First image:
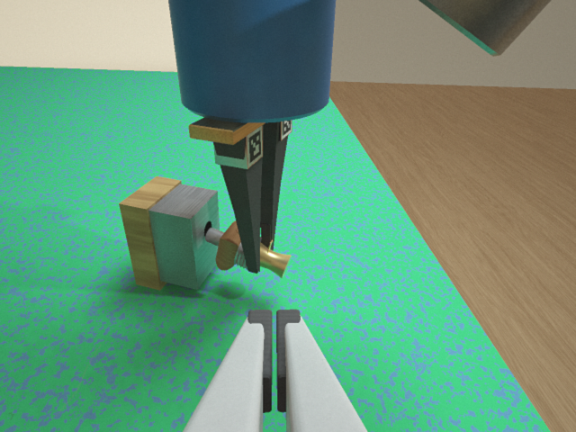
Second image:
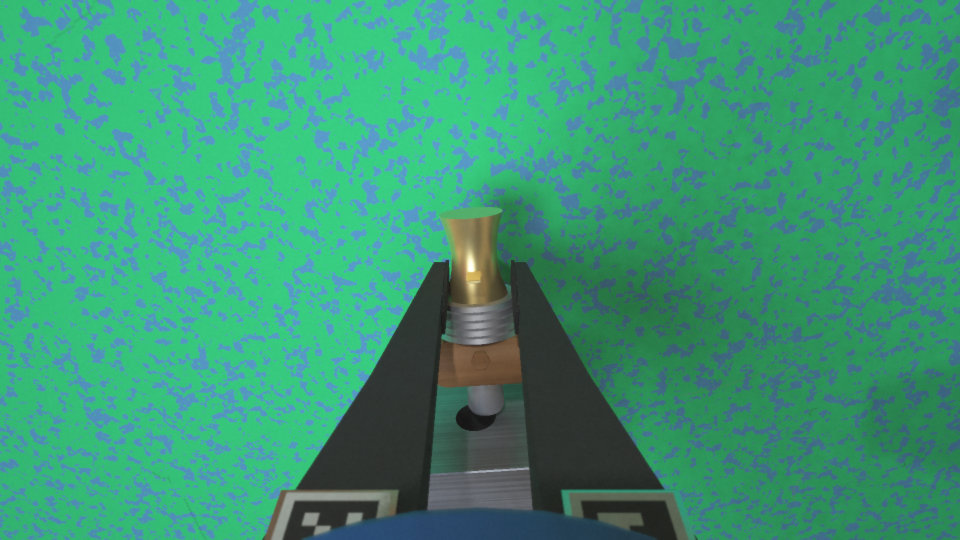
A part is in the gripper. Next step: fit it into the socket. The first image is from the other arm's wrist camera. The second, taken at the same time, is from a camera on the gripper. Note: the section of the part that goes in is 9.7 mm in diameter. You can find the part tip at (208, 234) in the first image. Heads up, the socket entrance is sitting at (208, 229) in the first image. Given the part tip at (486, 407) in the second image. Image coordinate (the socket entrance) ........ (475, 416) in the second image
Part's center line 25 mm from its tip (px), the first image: (244, 249)
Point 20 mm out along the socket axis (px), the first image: (237, 235)
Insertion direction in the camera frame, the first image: [-0.96, -0.18, 0.21]
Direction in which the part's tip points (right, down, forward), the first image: [-0.92, -0.37, 0.10]
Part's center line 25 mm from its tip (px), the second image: (479, 321)
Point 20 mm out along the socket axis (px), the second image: (468, 357)
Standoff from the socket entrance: 2 mm
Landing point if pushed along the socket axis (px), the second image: (487, 412)
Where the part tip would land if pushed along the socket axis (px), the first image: (205, 233)

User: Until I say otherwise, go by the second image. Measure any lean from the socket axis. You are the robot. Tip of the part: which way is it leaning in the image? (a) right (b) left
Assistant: b

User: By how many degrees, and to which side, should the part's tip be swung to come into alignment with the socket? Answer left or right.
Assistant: 2 degrees, right

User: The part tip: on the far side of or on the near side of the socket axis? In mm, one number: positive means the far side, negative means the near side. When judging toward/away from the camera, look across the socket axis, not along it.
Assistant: +1

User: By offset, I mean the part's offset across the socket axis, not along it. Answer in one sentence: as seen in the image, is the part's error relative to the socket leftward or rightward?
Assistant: Its error is rightward.

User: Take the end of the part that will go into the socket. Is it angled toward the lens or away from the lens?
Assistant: Toward the lens

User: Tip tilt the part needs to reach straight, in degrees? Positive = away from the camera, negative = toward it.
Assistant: +13°

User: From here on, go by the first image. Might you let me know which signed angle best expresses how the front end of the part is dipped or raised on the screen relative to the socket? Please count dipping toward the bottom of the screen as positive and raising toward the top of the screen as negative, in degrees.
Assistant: -11°
